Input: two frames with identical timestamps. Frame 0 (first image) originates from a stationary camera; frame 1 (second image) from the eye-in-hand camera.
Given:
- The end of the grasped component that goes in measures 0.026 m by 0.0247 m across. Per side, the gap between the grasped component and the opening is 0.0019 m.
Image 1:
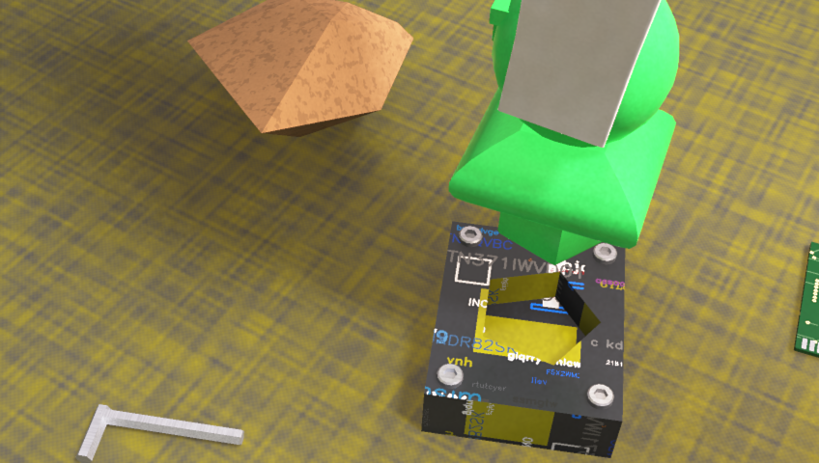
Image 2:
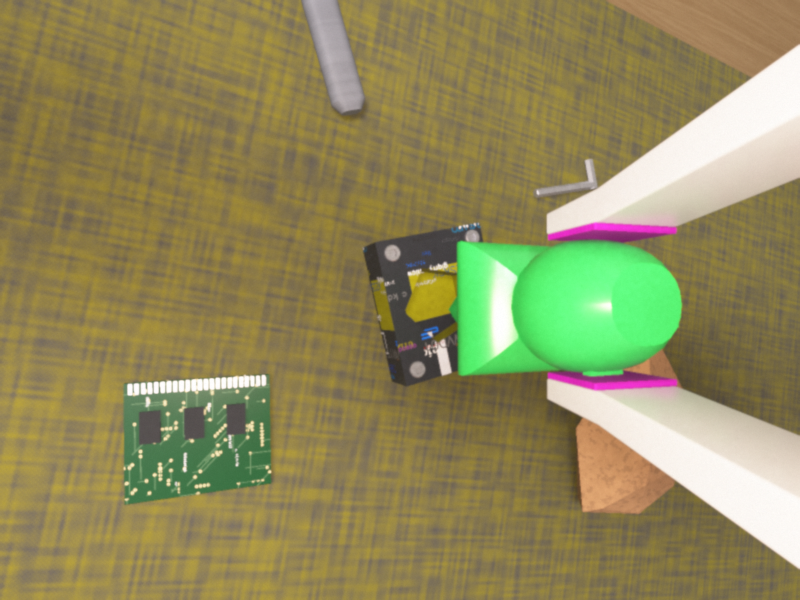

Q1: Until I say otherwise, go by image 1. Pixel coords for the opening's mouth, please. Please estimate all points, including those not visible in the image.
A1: (537, 314)

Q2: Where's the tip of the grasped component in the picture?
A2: (552, 224)

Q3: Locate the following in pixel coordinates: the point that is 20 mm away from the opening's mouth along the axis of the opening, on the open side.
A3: (547, 262)

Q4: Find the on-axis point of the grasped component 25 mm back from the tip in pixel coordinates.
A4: (567, 146)

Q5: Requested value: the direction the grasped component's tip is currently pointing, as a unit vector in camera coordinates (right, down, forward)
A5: [-0.03, 0.68, 0.74]

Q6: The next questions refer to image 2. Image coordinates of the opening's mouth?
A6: (440, 303)

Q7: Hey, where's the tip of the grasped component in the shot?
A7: (482, 309)

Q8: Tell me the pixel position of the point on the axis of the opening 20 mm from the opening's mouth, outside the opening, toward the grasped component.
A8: (465, 301)

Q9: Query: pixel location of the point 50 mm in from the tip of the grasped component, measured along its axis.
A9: (588, 306)

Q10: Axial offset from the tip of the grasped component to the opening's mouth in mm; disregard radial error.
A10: 30 mm

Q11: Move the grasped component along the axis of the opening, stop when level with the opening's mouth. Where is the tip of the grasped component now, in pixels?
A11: (443, 310)

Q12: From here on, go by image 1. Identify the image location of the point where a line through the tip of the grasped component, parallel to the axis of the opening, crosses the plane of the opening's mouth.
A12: (537, 304)

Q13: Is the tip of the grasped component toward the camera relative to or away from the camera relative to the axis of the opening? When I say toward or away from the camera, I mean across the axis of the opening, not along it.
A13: Away

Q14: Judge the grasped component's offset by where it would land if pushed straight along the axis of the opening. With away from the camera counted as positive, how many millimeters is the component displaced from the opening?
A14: 3 mm

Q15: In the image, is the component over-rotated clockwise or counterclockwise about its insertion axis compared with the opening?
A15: clockwise

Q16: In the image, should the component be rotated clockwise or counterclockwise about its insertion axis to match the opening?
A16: counterclockwise

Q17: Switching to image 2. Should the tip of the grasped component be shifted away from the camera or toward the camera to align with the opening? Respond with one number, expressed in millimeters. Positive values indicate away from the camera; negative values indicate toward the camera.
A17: -1

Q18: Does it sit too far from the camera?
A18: Yes.
